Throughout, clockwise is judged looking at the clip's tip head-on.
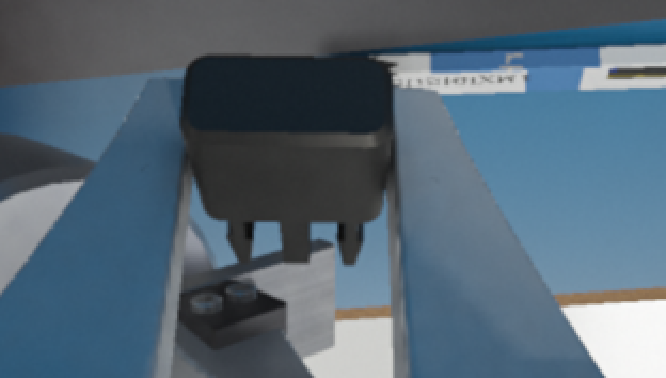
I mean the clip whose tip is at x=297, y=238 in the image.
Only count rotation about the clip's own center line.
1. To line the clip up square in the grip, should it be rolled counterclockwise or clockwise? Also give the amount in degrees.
0°
